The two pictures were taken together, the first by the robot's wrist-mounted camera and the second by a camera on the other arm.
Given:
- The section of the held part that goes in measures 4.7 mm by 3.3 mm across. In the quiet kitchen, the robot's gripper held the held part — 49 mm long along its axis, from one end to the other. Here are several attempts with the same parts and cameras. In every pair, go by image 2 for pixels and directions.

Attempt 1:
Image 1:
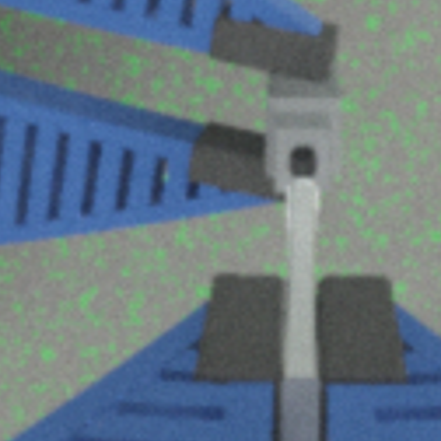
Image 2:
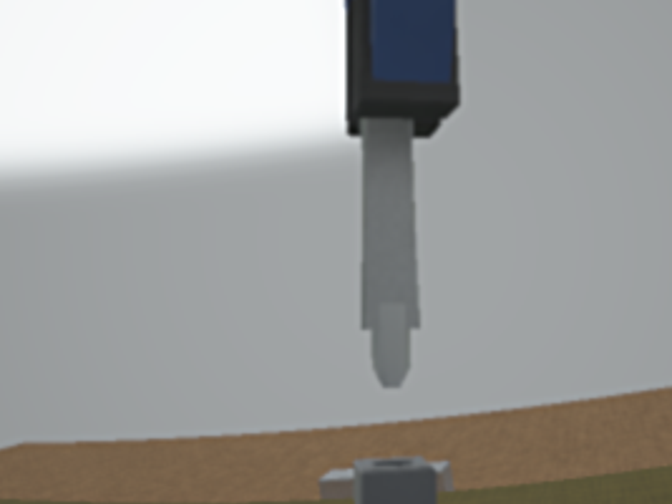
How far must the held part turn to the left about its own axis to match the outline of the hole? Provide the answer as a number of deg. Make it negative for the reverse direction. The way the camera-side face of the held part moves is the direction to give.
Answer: 0
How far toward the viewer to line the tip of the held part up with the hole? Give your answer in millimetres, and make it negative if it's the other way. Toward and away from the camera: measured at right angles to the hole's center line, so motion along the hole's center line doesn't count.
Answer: 0
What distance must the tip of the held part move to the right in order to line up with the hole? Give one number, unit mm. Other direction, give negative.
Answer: 0
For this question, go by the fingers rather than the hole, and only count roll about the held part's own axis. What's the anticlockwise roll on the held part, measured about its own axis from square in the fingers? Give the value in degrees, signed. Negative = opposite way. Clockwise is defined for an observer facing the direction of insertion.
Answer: 0
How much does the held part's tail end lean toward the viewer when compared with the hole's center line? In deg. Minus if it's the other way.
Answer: 0
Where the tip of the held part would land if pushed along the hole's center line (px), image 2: [393, 462]

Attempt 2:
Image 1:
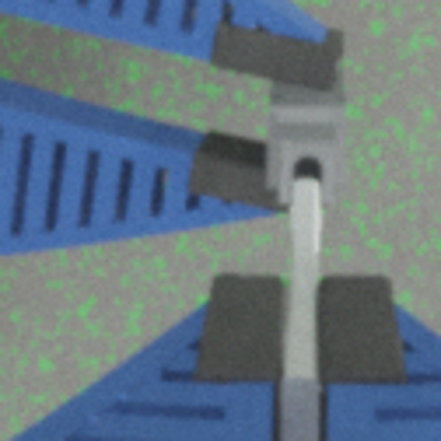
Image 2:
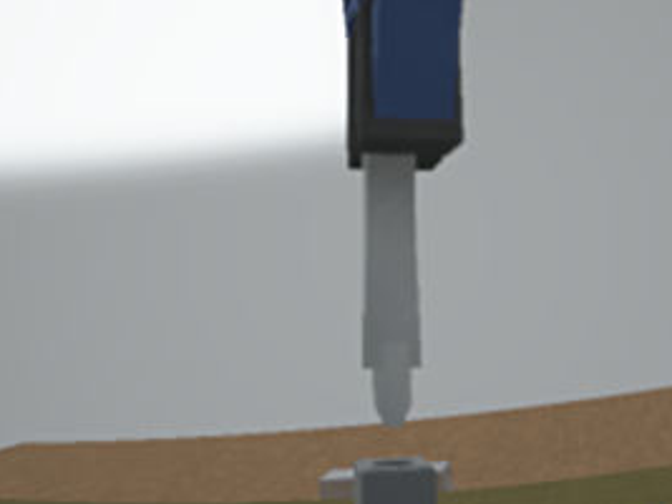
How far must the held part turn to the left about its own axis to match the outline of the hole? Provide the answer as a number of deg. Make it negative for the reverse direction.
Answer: 0
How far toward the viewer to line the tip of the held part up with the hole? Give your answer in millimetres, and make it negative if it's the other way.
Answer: 0
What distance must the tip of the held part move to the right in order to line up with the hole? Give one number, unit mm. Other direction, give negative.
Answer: 0
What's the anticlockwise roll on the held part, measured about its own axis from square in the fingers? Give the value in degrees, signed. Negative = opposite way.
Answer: 0
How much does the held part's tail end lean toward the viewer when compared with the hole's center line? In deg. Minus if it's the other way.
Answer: +1
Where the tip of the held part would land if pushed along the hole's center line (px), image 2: [393, 463]

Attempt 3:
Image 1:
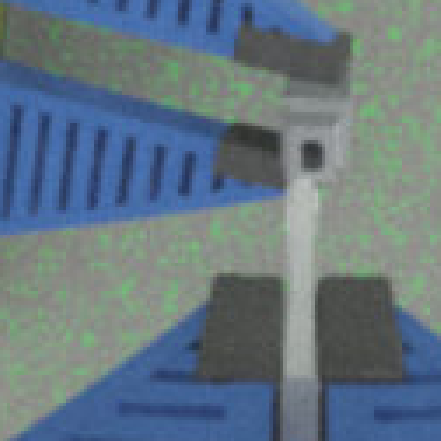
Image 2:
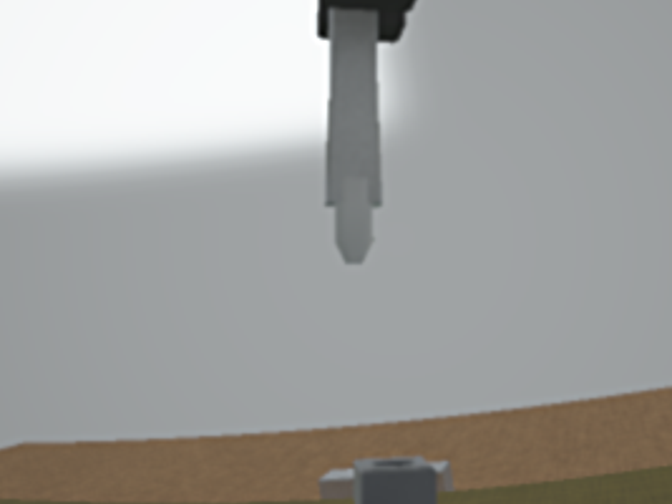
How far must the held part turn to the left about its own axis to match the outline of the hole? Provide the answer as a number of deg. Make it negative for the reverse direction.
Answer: 0
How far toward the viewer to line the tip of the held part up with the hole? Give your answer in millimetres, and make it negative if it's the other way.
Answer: 0
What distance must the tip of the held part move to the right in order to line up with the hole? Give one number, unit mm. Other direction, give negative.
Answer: +4
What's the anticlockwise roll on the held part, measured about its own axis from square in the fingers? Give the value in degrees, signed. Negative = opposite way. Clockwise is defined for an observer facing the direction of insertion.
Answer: 0
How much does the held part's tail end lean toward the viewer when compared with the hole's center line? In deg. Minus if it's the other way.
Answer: -4
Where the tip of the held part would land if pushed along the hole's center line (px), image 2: [358, 464]

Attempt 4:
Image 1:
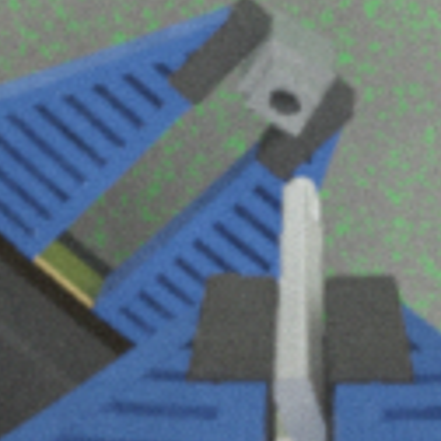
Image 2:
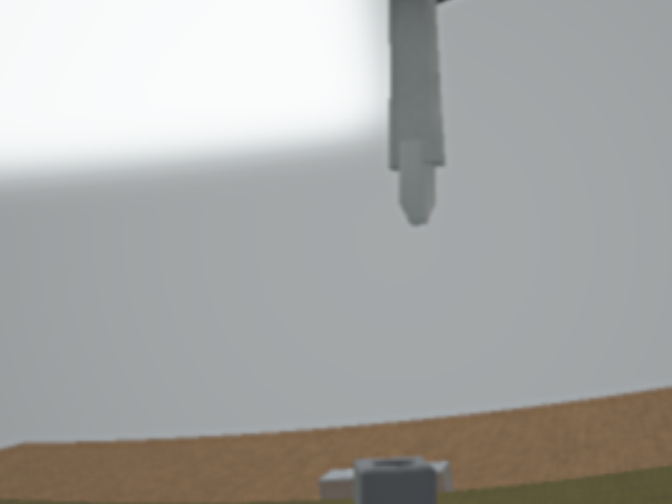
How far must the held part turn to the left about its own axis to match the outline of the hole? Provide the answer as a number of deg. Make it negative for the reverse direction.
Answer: -41
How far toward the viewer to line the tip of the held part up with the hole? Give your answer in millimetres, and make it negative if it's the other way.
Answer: 0
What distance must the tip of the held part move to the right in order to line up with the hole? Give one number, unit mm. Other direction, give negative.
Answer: -4
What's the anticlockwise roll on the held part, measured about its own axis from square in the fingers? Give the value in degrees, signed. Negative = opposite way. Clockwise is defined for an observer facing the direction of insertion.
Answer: +17
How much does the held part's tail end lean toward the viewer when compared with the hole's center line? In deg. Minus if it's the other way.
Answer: 0
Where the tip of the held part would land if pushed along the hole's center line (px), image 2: [423, 461]
